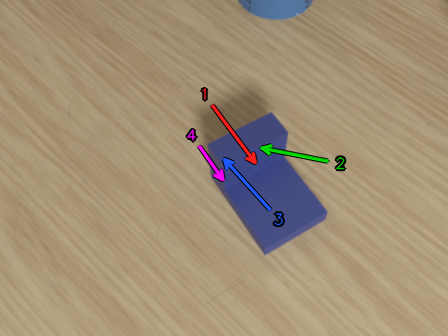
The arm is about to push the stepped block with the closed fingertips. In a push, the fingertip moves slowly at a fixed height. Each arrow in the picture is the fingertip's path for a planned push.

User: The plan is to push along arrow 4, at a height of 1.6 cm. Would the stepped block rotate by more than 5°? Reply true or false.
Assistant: true
